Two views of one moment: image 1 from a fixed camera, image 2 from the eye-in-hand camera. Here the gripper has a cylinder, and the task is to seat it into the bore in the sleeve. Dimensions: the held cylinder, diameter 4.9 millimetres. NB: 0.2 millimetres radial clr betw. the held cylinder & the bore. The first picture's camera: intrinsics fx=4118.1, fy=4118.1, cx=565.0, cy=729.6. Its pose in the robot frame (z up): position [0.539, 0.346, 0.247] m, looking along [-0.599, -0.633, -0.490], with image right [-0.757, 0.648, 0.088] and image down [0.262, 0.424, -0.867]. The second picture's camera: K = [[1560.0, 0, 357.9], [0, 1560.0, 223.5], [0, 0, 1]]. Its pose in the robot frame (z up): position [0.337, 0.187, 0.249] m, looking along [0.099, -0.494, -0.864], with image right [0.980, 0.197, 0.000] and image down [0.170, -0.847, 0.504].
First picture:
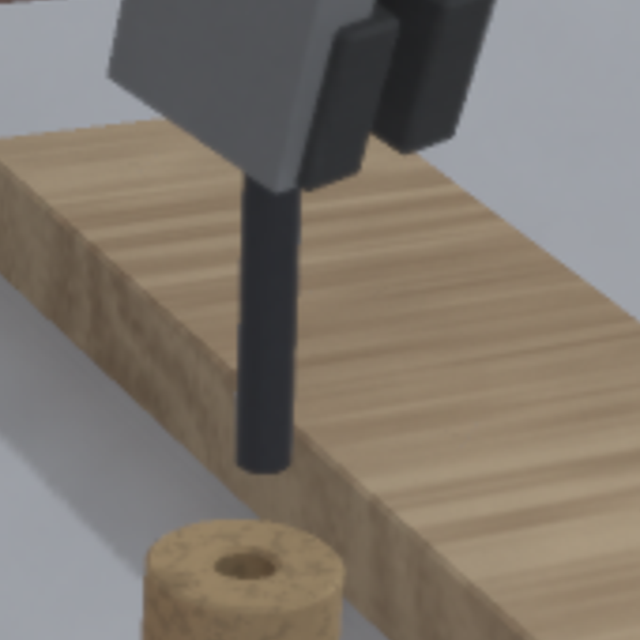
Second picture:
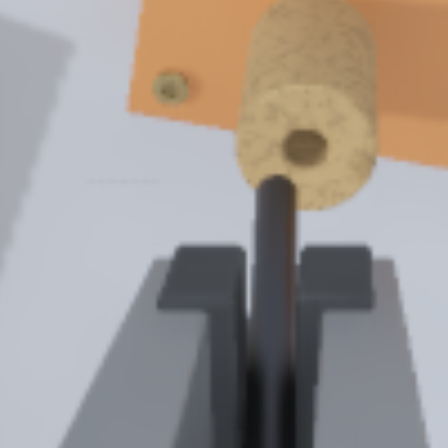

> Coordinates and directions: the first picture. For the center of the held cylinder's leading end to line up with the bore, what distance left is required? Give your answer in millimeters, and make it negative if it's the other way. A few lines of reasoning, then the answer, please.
Leading end at (263, 463), bore at (244, 562)
Gap along the axis ≈ 7.8 mm
Pushed straight in, it lands at (258, 545)
Its miss has a component of 12.6 px right
Scale that way ≈ 11.86 px/mm
Offset = 12.6 / 11.86 = 1.1 mm
Answer: 1.1
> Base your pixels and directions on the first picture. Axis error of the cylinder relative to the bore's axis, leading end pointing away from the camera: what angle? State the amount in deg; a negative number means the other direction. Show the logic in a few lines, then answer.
If it were straight, the cylinder would be seen about 64° from end-on
It's seen about 63° from end-on
Its rear end leans 64 - 63 = 1° towards the camera, so its leading end points away from the camera
Answer: 1
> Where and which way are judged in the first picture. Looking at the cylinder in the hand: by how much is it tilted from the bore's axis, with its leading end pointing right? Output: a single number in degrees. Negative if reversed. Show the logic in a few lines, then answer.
Leading end at (263, 463)
20 mm back along its center line: (270, 244)
If it were straight, that would be at (276, 242)
The difference has a component of 5.7 px left
At about 12.3 px/mm, that's 5.7 / 12.3 = 0.5 mm
Its rear end leans asin(0.5 / 20) = 1° that way, so its leading end points right
Answer: 1
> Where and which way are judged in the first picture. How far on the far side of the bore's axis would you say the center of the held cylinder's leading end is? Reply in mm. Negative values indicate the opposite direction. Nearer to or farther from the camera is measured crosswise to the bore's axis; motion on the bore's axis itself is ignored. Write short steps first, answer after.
The first picture: leading end at (263, 463), bore at (244, 562)
The second picture: leading end at (277, 192), bore at (306, 150)
Let g be the gap along the axis, d the offset away from the first picture's camera, and s the offset to the right in the first picture
s ≈ 1.1 mm
In the first picture it looks 8.4 mm out along the axis: 0.89 g + 0.46 d = 8.4
In the second picture it looks -3.0 mm across the axis (right is positive): -0.71 d - 0.7 s = -3.0
Solving: g = 7.8 mm, d = 3.1 mm
Answer: 3.1
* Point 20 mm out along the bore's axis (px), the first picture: (257, 345)
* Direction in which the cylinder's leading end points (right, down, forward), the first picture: [-0.07, 0.86, 0.51]
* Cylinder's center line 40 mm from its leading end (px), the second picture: (271, 407)
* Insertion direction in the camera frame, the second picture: [0.00, -0.50, 0.86]
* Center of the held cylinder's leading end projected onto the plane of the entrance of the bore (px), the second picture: (280, 160)
